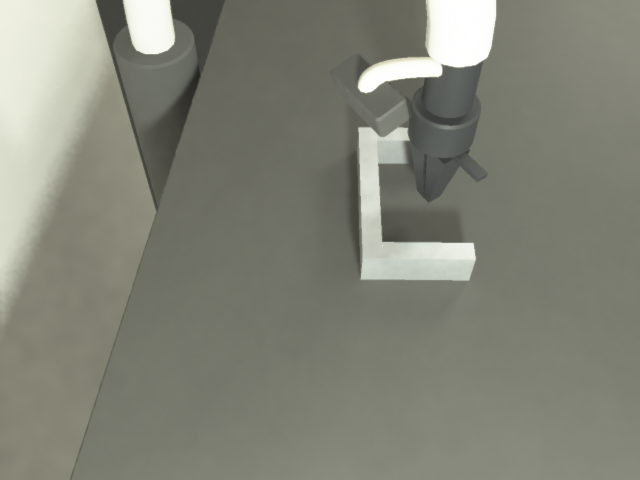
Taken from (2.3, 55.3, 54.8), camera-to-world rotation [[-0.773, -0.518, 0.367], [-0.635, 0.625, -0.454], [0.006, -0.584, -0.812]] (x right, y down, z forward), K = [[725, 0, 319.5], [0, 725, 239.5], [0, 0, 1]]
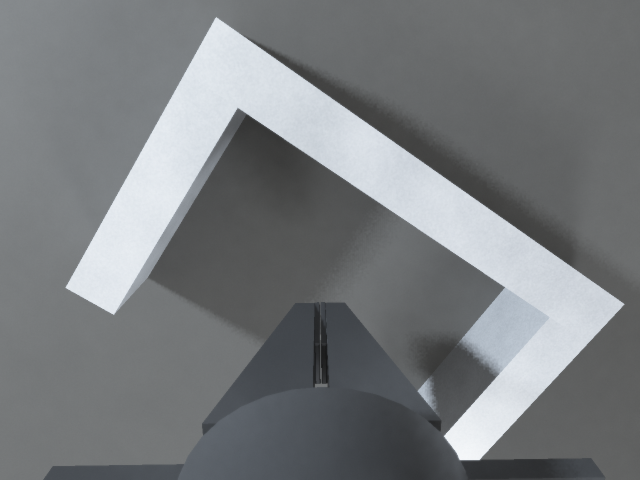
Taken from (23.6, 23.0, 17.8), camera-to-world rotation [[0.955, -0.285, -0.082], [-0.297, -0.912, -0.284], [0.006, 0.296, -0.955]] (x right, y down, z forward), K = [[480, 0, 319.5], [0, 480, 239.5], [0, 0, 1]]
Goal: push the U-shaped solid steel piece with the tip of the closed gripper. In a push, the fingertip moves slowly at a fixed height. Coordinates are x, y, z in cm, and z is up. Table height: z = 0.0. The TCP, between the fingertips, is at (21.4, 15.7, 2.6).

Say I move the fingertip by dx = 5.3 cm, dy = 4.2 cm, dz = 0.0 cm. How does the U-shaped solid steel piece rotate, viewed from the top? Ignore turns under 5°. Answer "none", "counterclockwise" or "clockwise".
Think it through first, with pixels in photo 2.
The push goes from (320, 319) to (441, 157).
In photo 2, it goes mostly up.
The center of mass is at (369, 243). Projected to the push's height, it's at (372, 252).
The push's line passes through the center of mass.
Pushing up, through the center of mass, slides it with almost no turn.
Answer: none

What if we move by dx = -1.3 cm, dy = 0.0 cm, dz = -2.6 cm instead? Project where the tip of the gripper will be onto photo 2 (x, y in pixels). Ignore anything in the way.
(288, 299)

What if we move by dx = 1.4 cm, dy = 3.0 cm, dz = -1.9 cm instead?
(330, 214)

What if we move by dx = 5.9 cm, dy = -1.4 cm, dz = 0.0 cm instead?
(493, 307)
